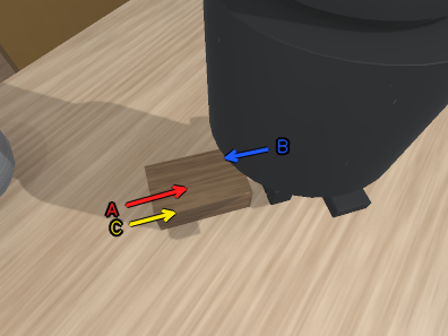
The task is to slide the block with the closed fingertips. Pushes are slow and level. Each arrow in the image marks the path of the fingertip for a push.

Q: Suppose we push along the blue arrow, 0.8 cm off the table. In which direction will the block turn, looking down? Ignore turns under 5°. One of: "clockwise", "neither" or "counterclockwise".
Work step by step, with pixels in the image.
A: The push goes from [267, 149] to [226, 157].
In the image, it goes mostly left.
The center of mass is at [198, 186].
The push's line passes above the center of mass.
Pushing left, above the center of mass, turns it counterclockwise.
Answer: counterclockwise
